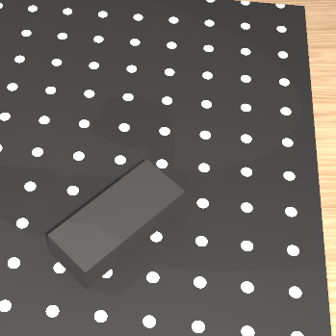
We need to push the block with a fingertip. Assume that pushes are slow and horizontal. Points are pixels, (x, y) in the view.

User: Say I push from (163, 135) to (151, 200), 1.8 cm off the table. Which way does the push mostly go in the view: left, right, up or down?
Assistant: down

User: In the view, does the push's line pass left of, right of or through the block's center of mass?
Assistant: Right of it

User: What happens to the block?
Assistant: It slides, and turns clockwise by about 10° (seen from above).
